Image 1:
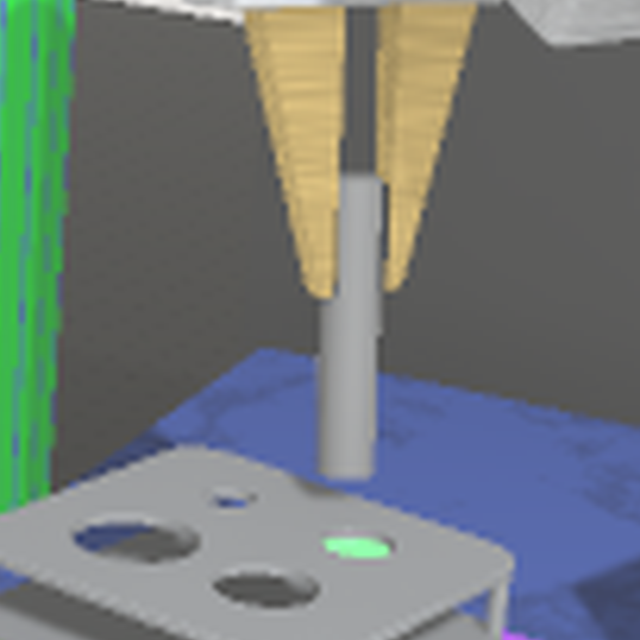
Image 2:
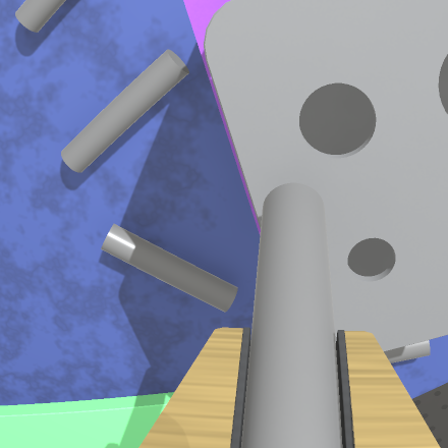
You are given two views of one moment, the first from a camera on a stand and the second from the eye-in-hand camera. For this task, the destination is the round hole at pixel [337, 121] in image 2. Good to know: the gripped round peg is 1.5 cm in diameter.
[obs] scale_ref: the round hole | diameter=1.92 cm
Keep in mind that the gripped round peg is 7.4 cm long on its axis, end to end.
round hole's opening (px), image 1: (357,542)
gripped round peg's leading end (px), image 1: (344,472)
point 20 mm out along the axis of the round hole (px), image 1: (365,466)
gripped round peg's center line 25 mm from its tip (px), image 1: (347,374)
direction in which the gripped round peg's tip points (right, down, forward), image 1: [-0.02, 0.94, 0.35]
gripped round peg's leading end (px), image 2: (293,210)
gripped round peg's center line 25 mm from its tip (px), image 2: (293,273)
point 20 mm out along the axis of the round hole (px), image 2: (348,142)
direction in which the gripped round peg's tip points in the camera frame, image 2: [0.05, -0.54, 0.84]
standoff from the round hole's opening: 9.7 mm
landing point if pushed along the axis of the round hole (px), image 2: (292,195)
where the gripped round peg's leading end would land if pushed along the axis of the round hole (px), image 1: (341,508)

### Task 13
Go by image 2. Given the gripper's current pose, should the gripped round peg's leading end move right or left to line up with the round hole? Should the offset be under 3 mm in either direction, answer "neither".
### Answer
right

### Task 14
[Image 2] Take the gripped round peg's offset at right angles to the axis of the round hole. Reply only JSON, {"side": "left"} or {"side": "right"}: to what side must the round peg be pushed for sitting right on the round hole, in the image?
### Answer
{"side": "right"}

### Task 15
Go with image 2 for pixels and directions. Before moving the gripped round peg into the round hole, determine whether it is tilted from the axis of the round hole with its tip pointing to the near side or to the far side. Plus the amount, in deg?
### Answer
near side, 8.2°

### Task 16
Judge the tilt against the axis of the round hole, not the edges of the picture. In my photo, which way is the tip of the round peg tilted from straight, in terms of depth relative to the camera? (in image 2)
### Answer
Toward the camera

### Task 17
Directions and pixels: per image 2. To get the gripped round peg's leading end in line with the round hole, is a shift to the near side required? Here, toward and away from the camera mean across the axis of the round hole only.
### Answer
yes

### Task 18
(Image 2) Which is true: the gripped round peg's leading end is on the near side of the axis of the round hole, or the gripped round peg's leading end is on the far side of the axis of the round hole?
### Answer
far side

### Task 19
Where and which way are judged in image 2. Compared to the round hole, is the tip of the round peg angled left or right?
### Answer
Right.

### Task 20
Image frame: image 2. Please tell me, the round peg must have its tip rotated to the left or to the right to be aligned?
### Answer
To the left.

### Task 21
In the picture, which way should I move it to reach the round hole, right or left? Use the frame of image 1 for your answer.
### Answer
right

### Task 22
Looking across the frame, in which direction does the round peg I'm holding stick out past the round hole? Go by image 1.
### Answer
To the left.
